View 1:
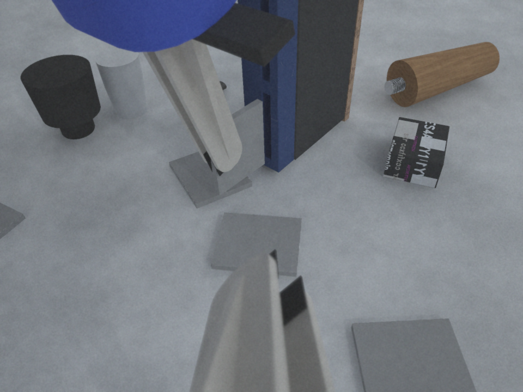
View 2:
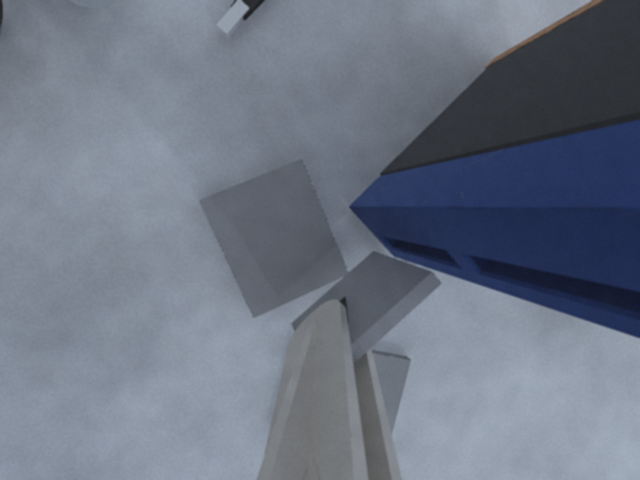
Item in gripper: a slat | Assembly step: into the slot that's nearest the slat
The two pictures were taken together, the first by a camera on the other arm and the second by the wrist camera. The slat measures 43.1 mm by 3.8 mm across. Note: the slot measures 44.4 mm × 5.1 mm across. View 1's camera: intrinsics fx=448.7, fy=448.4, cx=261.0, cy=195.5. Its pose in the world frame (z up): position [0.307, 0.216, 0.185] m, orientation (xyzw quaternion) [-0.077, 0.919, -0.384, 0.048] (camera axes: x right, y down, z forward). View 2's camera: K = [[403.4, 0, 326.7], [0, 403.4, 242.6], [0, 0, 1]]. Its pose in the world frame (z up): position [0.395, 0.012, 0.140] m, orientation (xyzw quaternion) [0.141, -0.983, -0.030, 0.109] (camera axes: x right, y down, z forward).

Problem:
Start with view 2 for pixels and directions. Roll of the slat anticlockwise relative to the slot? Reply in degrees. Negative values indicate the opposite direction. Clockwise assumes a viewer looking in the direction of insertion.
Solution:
0.0
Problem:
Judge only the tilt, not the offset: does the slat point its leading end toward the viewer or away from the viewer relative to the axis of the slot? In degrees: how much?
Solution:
Away, 1.2°
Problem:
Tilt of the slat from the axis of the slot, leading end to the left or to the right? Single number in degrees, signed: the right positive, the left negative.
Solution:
3.7
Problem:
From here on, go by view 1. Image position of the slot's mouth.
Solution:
(266, 128)
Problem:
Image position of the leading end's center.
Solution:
(261, 133)
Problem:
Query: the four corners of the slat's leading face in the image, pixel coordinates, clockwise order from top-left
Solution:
(257, 98), (262, 101), (264, 163), (260, 160)
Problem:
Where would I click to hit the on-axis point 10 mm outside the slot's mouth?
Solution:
(255, 136)
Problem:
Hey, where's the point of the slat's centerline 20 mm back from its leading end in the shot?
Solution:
(235, 149)
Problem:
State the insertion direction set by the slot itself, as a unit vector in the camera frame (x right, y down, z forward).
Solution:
[0.64, -0.55, 0.53]
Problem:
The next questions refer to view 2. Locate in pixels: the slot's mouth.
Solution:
(413, 249)
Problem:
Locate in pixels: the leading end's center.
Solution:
(401, 264)
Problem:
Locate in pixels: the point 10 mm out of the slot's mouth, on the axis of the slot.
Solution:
(388, 274)
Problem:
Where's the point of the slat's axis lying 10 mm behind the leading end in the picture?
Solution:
(375, 287)
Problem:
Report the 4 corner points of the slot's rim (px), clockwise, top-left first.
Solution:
(380, 237), (446, 251), (459, 267), (390, 247)
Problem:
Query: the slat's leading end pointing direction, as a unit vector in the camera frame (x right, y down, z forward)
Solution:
[0.75, -0.65, 0.10]
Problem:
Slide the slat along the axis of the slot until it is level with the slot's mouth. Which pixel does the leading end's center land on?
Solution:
(414, 250)
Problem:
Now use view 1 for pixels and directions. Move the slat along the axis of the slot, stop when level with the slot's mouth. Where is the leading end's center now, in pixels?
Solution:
(267, 128)
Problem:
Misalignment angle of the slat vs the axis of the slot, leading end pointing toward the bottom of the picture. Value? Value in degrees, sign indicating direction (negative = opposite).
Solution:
2.7
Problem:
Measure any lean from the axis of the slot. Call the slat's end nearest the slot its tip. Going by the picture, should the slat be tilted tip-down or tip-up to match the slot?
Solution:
tip-up
